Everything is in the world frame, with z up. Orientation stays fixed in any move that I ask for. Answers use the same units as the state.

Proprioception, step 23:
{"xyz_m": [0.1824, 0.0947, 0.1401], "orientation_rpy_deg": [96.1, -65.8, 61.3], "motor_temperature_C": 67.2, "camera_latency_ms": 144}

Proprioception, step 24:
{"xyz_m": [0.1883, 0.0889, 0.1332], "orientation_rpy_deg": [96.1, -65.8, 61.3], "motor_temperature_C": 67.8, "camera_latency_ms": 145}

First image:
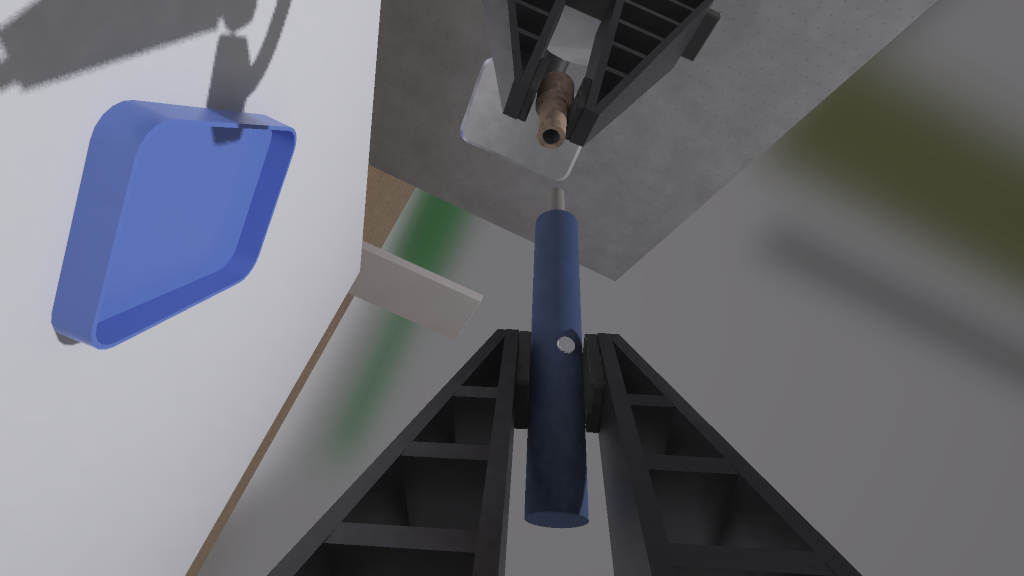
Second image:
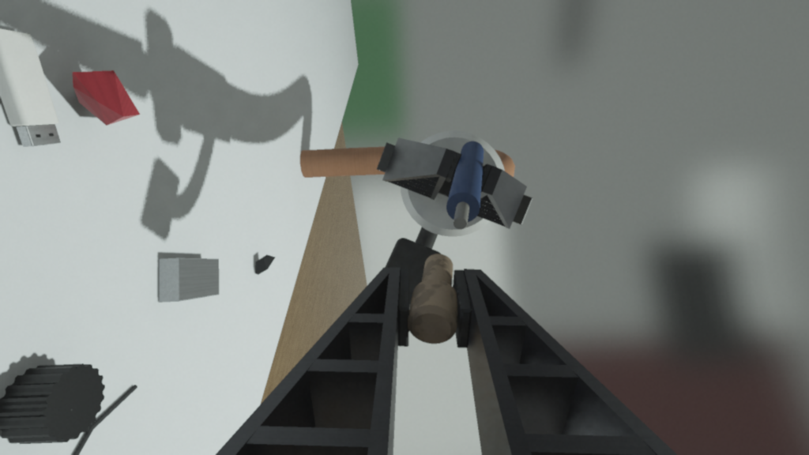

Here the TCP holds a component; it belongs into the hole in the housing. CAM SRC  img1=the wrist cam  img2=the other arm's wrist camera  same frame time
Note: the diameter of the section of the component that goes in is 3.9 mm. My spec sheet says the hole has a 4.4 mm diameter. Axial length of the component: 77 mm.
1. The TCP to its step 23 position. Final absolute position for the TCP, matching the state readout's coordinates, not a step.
[0.1824, 0.0947, 0.1401]

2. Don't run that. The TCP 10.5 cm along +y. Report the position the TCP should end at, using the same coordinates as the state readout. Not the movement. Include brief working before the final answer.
Now at [0.1883, 0.0889, 0.1332]
Move by [0.0000, 0.1050, 0.0000]
x: 0.1883 + 0.0000 = 0.1883
y: 0.0889 + 0.1050 = 0.1939
z: 0.1332 + 0.0000 = 0.1332
Answer: [0.1883, 0.1939, 0.1332]
